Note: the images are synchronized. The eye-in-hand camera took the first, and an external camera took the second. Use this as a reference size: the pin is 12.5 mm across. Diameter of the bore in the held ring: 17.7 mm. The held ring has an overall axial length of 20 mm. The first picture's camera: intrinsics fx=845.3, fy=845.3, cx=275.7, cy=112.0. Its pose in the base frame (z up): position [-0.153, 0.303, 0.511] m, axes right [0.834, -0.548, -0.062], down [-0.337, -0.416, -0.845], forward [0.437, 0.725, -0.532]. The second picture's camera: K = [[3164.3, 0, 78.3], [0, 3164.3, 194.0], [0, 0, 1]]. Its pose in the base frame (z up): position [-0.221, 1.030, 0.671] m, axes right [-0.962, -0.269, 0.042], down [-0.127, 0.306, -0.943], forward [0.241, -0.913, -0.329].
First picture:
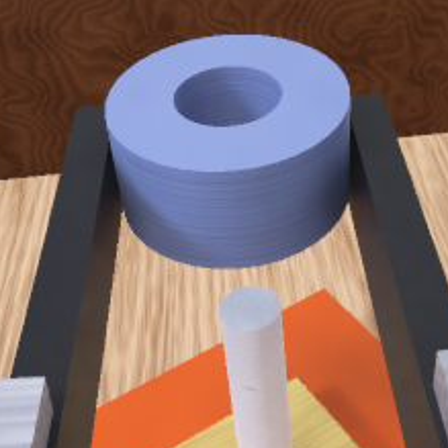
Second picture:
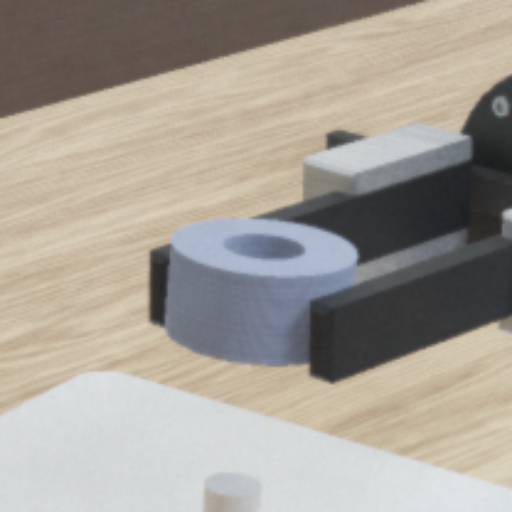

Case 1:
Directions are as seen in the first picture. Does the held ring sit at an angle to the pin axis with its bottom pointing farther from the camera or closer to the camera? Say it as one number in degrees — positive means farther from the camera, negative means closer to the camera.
3
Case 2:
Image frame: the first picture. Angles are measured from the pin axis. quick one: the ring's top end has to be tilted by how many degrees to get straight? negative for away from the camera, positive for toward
-3°
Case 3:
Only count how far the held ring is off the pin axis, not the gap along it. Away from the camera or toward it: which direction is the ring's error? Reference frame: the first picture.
Toward the camera.
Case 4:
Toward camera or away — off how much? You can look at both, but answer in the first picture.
4.8 mm toward the camera.
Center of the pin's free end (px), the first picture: (249, 307)
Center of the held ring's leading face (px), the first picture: (236, 188)
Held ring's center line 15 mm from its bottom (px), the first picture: (230, 119)
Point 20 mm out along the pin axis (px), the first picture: (241, 231)
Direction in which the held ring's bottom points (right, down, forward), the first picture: [0.05, 0.82, 0.57]
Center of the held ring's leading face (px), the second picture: (256, 334)
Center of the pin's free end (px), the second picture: (232, 484)
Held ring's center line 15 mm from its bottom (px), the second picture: (262, 268)
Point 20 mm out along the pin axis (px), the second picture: (238, 399)
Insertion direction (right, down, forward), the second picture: [-0.04, 0.94, 0.33]
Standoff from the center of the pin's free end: 33.6 mm
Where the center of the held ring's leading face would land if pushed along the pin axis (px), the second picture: (247, 478)
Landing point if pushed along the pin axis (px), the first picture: (251, 325)
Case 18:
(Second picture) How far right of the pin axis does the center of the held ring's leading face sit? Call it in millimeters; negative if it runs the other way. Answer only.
3.0
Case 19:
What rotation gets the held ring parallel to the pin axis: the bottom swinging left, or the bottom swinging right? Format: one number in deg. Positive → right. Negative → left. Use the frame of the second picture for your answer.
1
